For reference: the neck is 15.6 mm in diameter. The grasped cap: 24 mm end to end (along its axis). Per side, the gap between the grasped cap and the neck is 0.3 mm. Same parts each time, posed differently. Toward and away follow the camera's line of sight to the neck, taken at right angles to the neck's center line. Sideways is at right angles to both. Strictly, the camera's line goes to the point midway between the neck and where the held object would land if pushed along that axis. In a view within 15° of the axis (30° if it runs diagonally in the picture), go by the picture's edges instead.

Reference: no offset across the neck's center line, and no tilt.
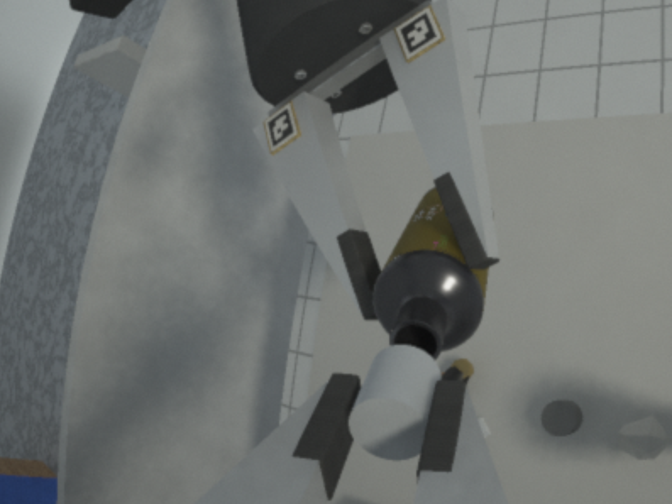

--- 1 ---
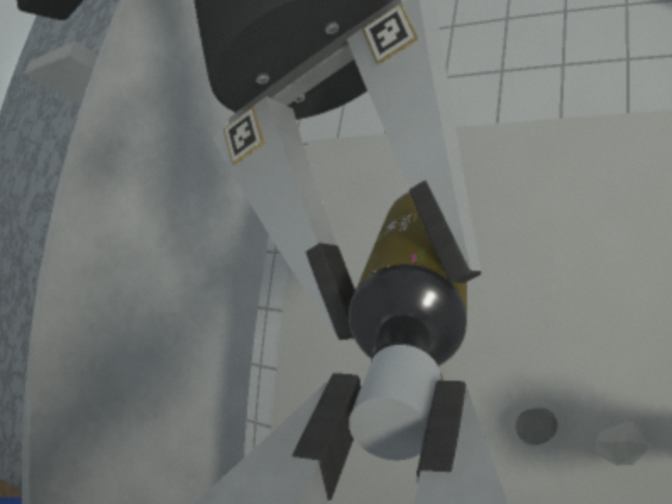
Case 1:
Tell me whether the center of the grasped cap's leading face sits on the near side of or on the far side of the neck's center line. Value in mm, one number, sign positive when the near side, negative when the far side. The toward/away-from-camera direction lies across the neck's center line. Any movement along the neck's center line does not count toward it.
-0.1
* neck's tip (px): [399, 367]

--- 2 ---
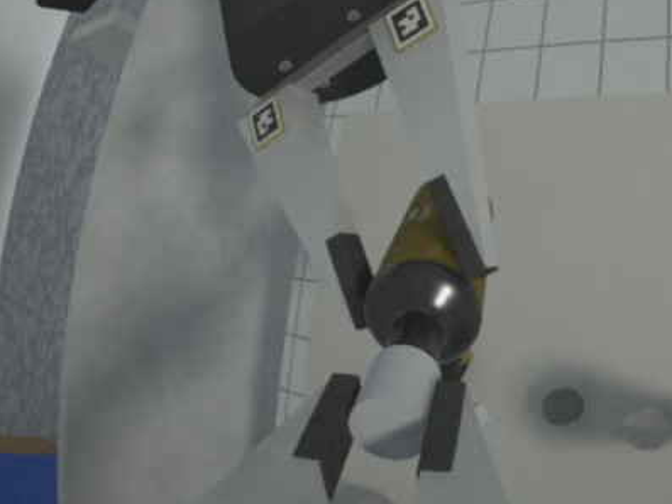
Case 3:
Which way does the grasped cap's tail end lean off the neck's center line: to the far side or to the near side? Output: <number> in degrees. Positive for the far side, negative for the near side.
-3
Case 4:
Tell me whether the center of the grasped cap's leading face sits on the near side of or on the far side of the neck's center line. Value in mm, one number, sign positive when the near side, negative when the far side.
0.0
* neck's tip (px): [408, 365]

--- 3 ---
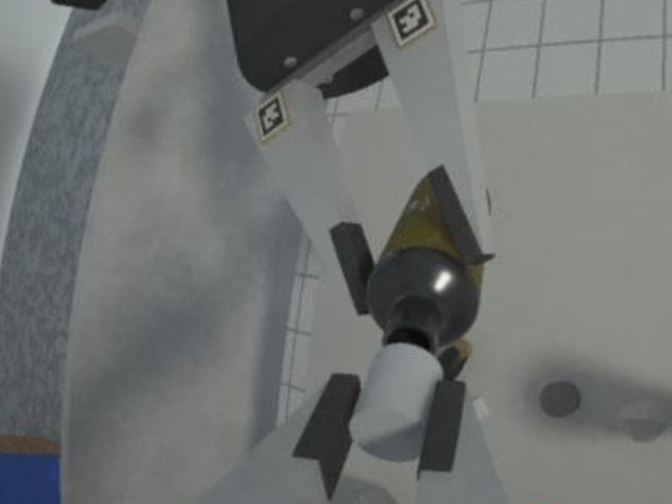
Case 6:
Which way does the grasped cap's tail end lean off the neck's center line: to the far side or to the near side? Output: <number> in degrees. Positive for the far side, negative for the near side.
5
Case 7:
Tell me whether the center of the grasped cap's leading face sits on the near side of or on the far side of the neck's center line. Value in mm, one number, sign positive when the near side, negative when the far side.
1.3
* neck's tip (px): [408, 345]

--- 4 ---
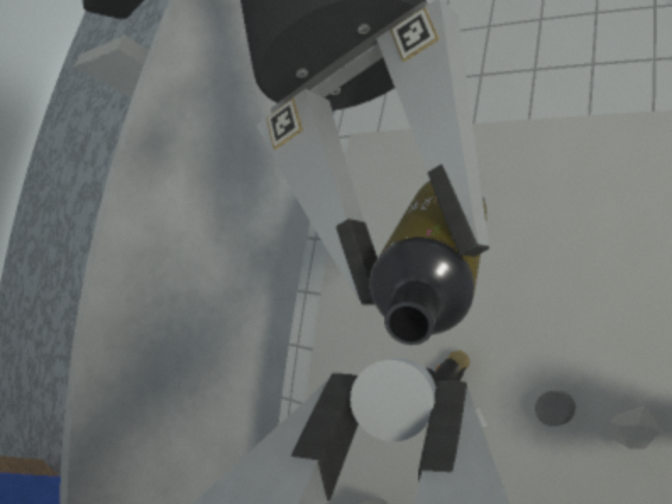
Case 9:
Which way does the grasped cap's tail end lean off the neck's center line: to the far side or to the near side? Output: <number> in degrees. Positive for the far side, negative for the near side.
-32
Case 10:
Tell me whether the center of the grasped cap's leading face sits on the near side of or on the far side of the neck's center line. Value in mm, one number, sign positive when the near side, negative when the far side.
-3.9
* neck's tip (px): [408, 324]

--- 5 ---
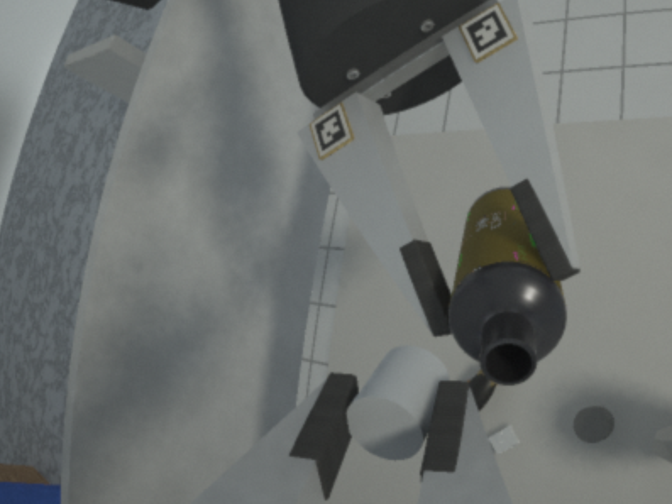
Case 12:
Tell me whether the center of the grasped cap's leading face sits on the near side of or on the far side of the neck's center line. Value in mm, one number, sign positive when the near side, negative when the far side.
-3.5
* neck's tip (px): [508, 363]

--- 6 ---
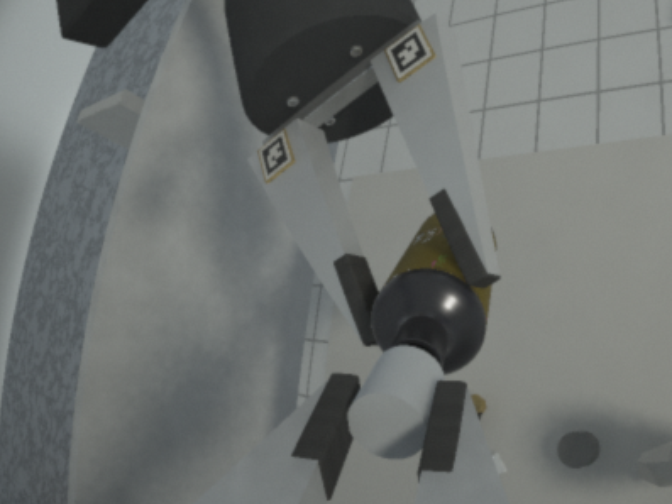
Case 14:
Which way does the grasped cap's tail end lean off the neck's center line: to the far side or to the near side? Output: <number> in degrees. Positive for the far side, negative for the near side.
2
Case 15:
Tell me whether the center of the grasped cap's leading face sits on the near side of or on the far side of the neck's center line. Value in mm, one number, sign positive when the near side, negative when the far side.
-0.1
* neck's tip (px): [414, 363]

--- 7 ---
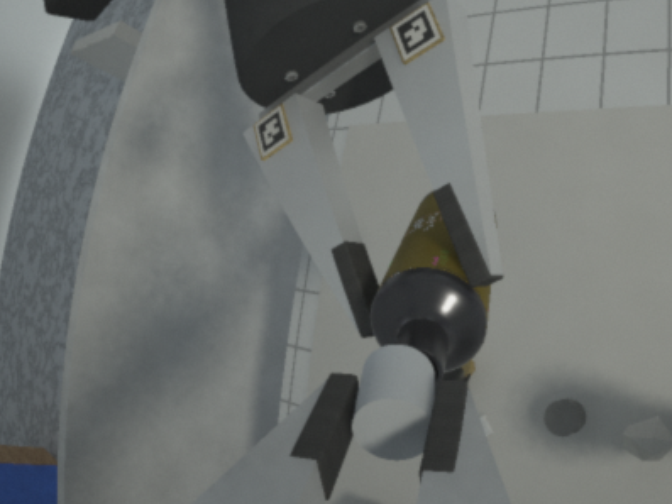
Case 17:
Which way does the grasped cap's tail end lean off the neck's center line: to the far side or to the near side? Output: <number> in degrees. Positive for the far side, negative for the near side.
-4
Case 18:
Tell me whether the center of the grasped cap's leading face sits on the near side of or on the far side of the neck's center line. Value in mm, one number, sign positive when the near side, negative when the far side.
1.1
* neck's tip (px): [415, 371]
